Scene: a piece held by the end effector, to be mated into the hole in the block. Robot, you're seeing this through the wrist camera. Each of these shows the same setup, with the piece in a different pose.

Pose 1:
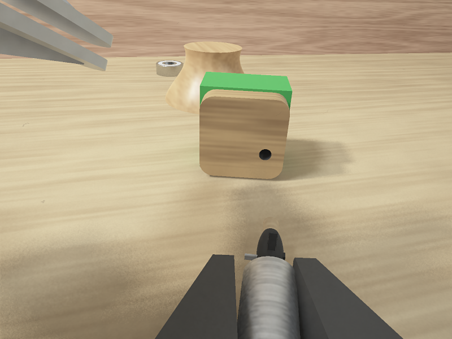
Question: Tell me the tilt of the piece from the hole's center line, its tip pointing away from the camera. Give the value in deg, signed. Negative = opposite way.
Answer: 1
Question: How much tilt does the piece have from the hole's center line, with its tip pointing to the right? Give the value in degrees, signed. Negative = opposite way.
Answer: 4
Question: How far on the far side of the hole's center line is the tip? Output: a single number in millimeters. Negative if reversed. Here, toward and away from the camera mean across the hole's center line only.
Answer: 0.2

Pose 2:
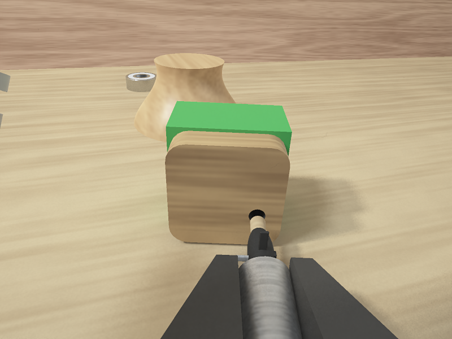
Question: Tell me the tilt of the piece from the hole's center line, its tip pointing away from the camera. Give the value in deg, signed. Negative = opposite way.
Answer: 0
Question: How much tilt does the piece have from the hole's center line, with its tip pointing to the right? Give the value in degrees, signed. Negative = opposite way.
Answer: 0
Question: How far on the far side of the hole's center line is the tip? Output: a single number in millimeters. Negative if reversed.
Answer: 0.0

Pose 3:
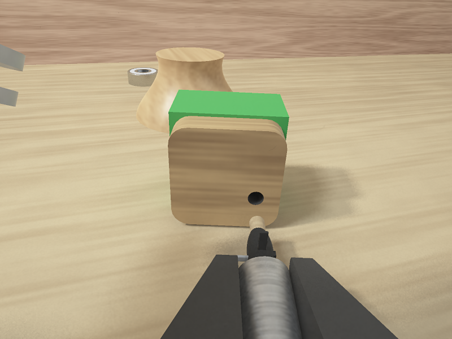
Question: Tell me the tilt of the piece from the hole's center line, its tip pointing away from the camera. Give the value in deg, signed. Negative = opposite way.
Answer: 0
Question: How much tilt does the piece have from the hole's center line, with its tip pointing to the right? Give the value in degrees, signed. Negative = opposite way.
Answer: 0
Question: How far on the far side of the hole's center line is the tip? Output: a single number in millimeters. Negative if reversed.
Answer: 2.4

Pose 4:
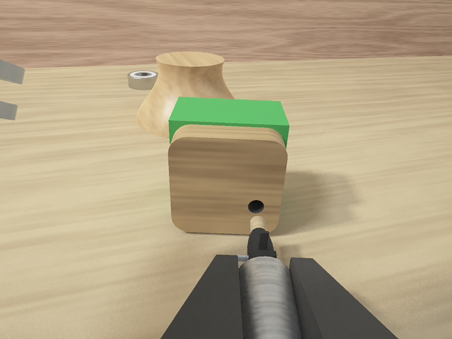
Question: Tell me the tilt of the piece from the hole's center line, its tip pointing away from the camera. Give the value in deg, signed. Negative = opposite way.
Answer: 0
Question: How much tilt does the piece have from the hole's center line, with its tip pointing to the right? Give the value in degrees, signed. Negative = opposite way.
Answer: 0
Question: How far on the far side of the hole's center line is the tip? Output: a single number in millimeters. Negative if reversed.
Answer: 0.0

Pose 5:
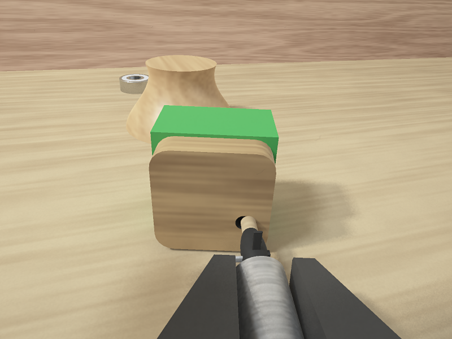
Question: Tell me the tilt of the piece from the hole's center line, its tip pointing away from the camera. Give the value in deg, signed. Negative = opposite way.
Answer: 0
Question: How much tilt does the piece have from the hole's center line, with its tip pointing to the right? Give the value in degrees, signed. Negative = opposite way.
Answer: -5
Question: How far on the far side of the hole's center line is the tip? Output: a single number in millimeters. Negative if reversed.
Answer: -0.6

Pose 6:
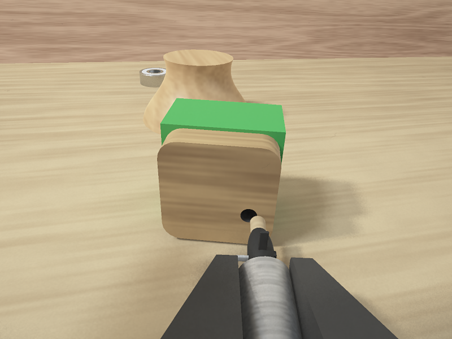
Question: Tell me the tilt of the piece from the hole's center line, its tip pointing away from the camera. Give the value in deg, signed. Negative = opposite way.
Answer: 1
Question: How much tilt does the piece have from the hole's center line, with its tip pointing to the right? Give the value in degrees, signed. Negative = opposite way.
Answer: -4
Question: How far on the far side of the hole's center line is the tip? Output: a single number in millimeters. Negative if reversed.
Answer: 0.3

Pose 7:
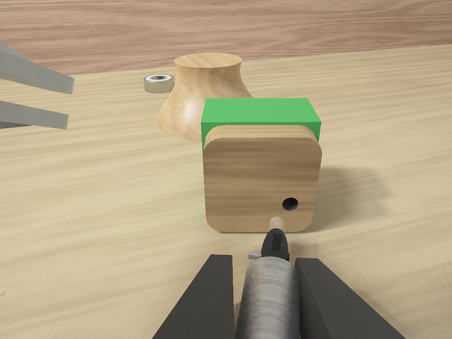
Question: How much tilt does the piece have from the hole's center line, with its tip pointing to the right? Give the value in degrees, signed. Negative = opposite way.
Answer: 10

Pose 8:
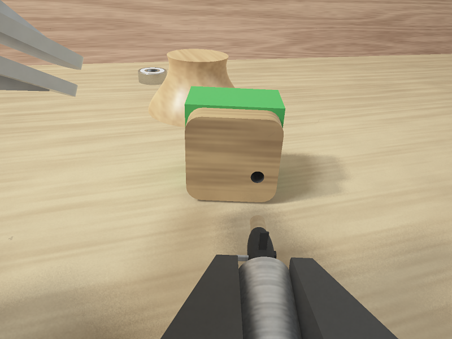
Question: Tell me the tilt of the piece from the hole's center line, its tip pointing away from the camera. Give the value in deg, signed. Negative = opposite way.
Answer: -1
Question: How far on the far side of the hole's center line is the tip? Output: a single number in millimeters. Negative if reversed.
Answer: -3.7
